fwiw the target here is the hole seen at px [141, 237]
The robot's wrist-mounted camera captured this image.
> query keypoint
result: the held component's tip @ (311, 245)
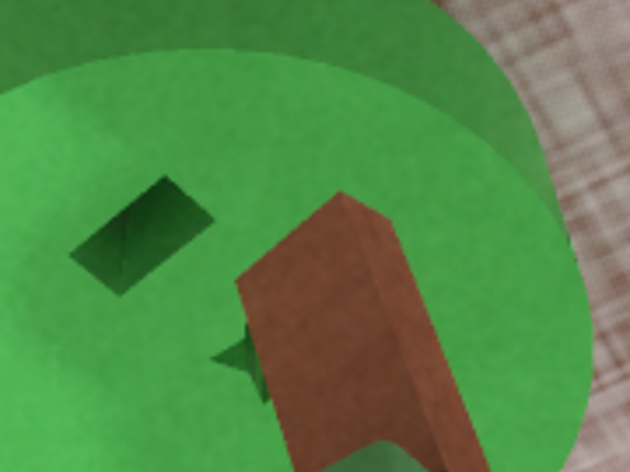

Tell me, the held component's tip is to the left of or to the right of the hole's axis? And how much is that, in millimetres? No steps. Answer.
right, 16.3 mm
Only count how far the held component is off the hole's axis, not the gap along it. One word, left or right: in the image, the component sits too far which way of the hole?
right
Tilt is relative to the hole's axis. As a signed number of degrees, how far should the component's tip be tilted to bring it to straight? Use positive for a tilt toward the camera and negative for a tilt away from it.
-13°
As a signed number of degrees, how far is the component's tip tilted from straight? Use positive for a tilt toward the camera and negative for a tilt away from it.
+13°
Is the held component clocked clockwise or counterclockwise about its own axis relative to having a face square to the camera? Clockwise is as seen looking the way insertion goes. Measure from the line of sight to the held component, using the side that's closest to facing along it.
counterclockwise
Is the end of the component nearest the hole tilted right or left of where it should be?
left
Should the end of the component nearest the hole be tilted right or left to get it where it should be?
right
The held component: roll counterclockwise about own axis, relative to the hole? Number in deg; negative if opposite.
4
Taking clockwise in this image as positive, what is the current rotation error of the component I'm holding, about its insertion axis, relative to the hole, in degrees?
-4°
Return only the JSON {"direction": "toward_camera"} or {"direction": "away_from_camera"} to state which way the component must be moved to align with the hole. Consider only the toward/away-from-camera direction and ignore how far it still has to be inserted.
{"direction": "away_from_camera"}
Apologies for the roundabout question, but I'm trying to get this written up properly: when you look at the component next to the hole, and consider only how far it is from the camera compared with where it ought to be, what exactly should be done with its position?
Move it farther from the camera
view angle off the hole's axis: 35°
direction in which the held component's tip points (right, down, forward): [-0.30, -0.84, 0.45]
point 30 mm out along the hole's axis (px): (126, 437)
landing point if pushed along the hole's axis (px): (306, 179)
